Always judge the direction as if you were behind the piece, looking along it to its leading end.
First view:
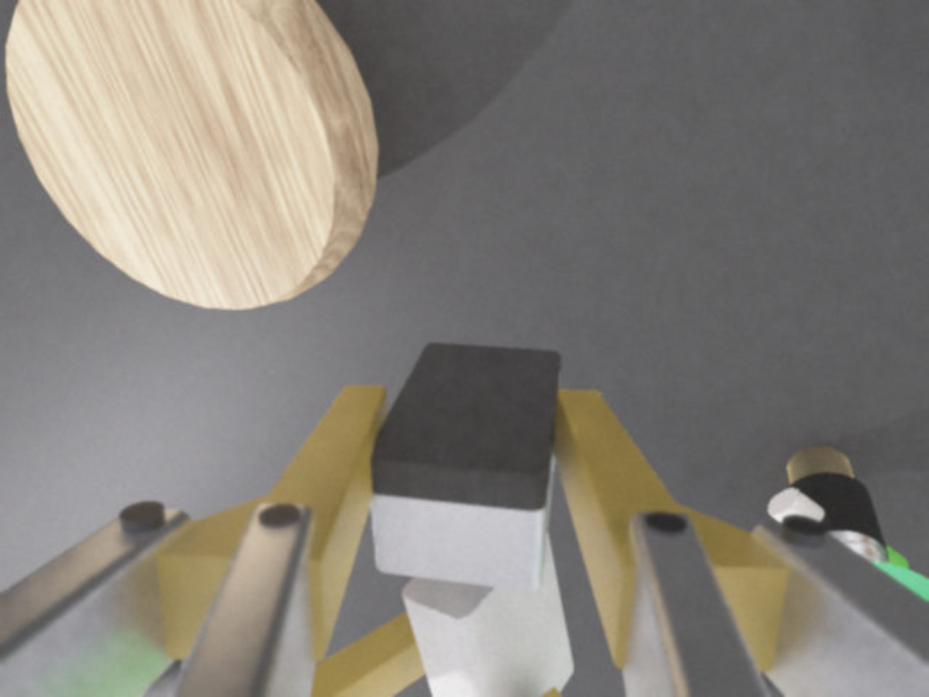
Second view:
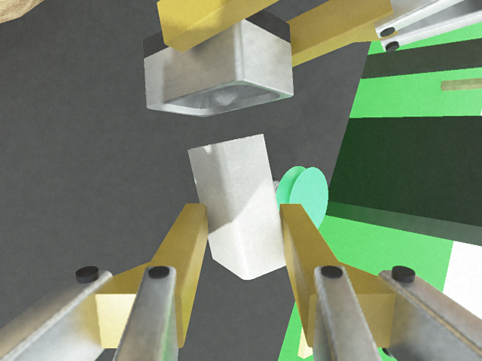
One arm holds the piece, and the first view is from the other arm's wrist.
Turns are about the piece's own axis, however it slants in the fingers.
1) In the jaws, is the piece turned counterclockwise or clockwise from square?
clockwise

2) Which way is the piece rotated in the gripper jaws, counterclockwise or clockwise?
clockwise
